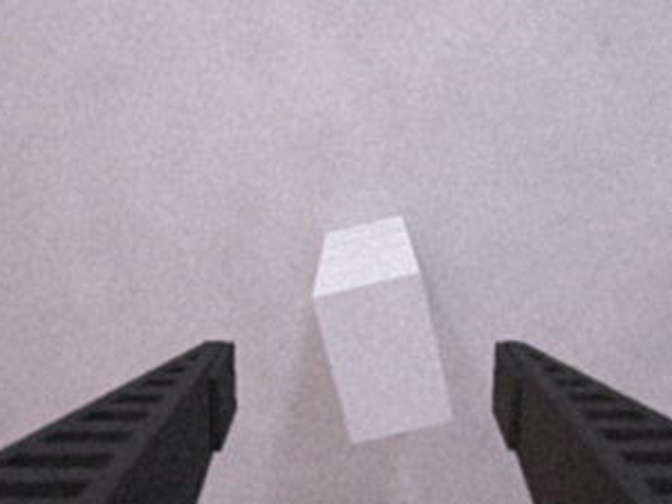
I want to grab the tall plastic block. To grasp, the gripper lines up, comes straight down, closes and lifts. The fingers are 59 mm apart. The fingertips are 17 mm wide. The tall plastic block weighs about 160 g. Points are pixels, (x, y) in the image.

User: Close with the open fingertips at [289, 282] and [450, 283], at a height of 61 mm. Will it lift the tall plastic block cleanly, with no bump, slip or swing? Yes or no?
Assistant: Yes
